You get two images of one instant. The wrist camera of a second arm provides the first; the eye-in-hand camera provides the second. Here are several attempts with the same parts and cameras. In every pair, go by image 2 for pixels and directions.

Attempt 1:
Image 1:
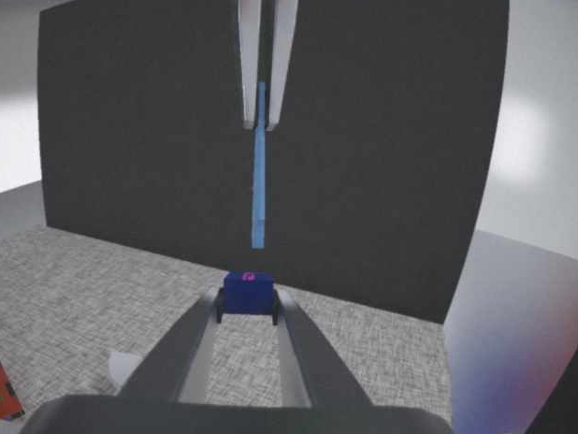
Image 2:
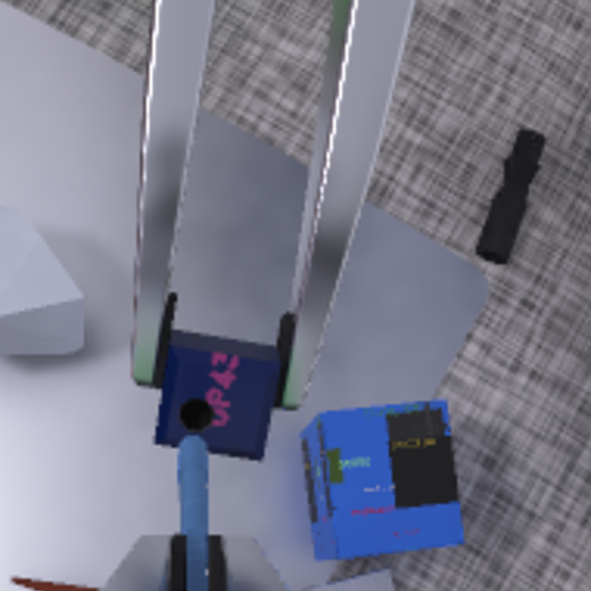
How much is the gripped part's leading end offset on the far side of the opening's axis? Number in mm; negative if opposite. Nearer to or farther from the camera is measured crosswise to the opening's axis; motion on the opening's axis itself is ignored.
+3.0
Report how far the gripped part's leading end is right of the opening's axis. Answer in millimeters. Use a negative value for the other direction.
-0.5
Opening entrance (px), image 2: [196, 415]
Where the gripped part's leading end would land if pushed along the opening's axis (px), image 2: [193, 431]

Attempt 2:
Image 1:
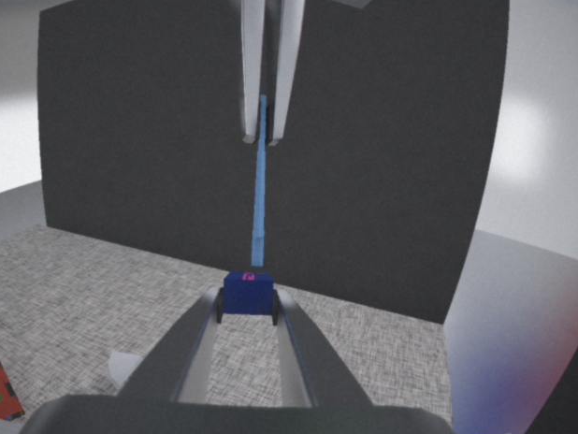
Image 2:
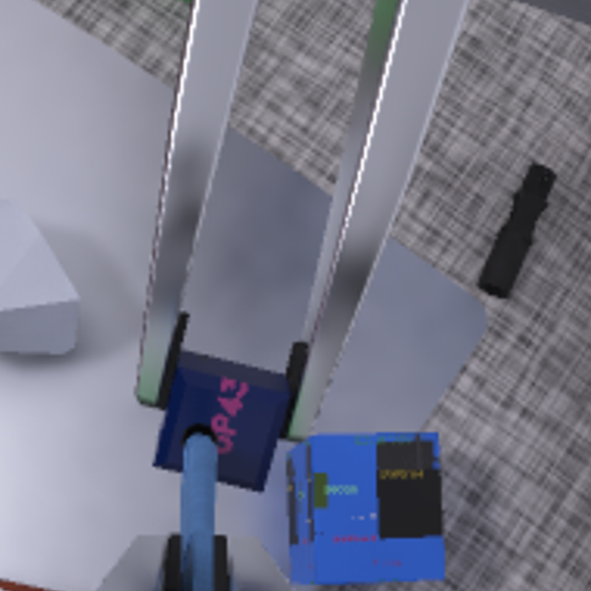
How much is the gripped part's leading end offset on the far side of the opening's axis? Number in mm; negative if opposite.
+0.2
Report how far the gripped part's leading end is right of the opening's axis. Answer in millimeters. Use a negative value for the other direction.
0.0
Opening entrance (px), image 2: [199, 440]
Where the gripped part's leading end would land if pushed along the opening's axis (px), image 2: [199, 442]
